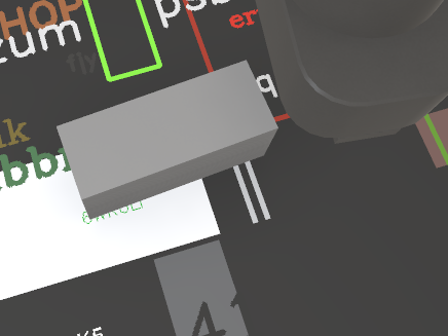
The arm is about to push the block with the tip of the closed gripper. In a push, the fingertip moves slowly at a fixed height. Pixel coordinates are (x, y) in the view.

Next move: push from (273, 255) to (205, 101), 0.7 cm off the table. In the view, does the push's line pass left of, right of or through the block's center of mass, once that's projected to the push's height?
Right of it

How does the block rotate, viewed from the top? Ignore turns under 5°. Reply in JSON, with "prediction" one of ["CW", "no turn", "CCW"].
{"prediction": "CCW"}
